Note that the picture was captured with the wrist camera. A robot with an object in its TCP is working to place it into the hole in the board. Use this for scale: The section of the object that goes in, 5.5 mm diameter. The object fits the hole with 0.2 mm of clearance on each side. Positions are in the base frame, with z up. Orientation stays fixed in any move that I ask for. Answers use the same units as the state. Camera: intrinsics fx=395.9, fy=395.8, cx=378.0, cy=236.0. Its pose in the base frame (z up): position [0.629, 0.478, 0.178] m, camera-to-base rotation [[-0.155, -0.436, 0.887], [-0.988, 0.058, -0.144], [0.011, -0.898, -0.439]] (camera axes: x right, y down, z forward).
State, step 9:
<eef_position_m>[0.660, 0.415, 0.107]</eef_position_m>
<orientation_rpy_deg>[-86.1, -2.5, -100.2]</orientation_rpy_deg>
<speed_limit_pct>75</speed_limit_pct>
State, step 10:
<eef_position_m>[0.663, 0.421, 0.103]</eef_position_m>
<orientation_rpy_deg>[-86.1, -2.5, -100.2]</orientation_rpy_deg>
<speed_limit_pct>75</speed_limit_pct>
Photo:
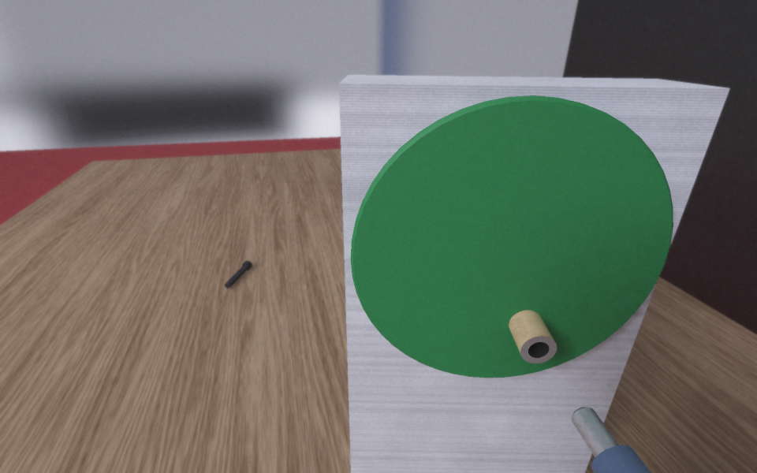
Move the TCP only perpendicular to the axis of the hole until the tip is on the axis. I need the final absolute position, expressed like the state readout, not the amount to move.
[0.663, 0.421, 0.099]
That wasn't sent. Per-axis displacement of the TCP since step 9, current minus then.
[0.003, 0.006, -0.004]
